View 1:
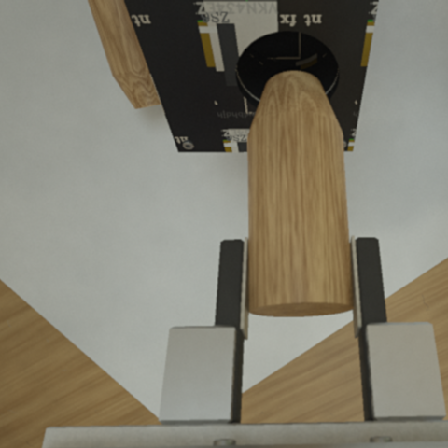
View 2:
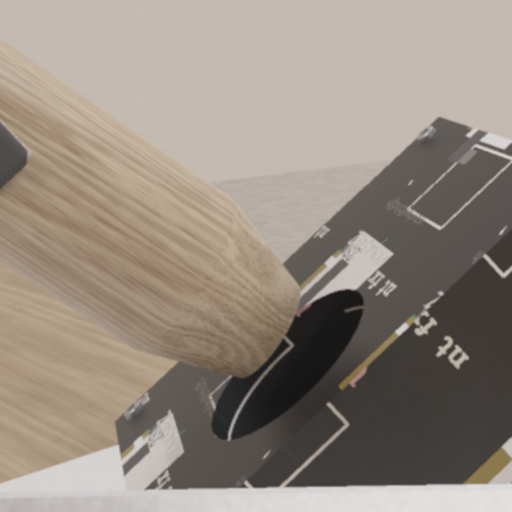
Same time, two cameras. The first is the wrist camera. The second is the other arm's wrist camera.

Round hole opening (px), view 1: x=287, y=78
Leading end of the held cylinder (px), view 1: x=293, y=89
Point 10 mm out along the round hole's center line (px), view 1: x=287, y=99
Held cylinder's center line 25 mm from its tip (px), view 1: x=295, y=157
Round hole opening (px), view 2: x=286, y=362
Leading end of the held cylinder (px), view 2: x=267, y=329
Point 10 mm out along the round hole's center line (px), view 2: x=249, y=322
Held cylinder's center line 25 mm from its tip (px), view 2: x=152, y=252
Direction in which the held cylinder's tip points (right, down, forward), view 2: [0.81, 0.57, 0.12]
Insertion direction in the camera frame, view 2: [0.67, 0.73, 0.09]
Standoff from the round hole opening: 7 mm
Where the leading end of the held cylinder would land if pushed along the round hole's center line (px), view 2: x=294, y=359
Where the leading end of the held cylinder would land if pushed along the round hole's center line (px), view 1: x=293, y=74
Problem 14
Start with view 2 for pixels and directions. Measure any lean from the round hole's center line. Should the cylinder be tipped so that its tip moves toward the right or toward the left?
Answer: Its tip should move toward the left.
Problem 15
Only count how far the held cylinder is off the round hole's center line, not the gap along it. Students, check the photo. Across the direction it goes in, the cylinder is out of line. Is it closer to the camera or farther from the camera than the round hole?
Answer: Closer
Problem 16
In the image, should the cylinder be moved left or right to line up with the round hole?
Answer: Left
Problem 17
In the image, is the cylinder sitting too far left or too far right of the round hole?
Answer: Right
